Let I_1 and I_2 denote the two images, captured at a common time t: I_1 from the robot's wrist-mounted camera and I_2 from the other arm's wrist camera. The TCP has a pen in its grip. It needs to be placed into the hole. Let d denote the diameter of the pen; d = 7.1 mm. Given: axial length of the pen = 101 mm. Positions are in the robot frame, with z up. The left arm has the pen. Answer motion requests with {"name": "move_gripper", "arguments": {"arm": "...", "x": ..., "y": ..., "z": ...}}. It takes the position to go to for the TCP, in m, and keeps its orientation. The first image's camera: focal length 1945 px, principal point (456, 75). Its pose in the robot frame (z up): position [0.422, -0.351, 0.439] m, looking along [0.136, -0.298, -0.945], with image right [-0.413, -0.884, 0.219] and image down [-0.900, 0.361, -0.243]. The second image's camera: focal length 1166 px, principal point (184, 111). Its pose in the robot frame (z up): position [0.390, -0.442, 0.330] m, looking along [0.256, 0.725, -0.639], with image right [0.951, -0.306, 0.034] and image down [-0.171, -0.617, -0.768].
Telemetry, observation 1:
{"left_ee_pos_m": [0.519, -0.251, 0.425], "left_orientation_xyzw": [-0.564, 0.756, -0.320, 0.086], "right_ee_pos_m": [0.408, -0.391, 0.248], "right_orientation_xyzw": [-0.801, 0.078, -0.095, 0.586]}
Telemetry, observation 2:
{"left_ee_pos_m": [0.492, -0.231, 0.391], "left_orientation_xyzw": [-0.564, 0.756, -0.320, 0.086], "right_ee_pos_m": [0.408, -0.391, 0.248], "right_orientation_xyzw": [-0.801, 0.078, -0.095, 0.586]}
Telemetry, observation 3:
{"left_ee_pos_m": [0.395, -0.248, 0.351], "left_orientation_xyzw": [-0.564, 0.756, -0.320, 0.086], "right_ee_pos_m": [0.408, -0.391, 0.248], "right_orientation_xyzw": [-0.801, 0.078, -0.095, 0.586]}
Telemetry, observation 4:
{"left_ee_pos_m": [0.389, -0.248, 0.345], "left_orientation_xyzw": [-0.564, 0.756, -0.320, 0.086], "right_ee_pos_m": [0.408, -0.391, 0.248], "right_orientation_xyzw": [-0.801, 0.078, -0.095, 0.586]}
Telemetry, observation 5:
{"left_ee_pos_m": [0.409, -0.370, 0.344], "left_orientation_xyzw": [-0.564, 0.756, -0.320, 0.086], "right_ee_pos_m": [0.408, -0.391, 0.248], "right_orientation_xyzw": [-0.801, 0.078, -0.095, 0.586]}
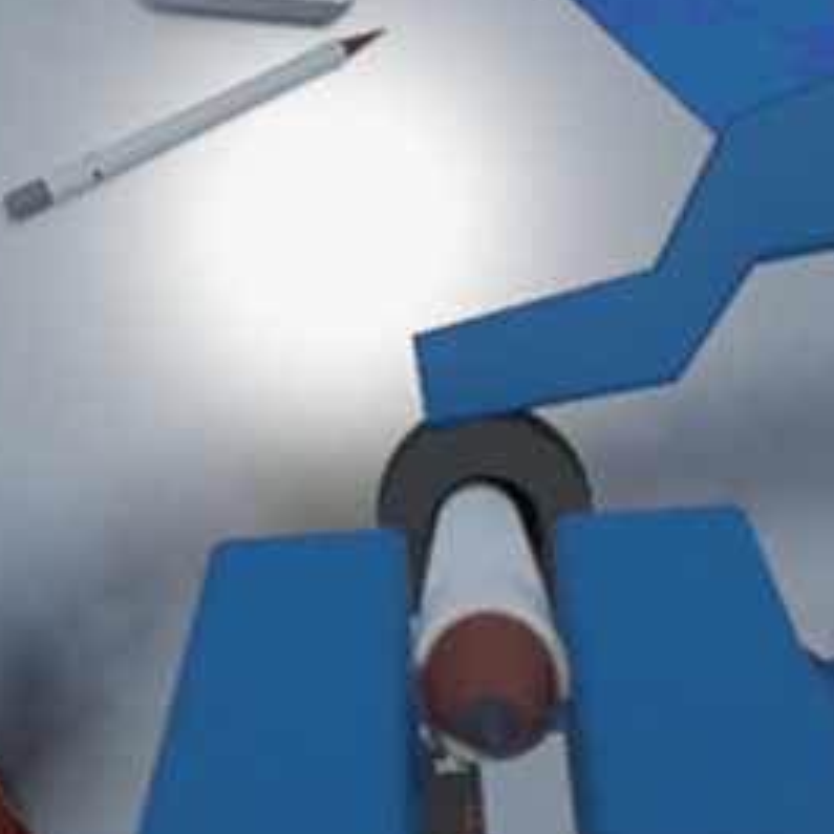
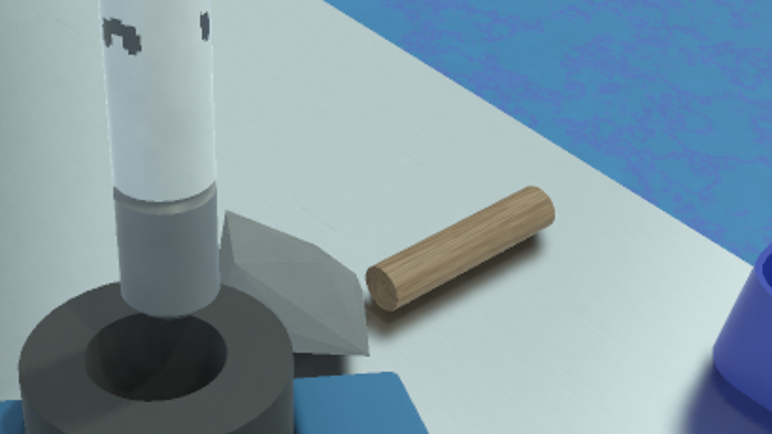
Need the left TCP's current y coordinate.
-0.370

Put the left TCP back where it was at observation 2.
{"name": "move_gripper", "arguments": {"arm": "left", "x": 0.492, "y": -0.231, "z": 0.391}}

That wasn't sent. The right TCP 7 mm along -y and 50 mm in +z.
{"name": "move_gripper", "arguments": {"arm": "right", "x": 0.408, "y": -0.398, "z": 0.298}}
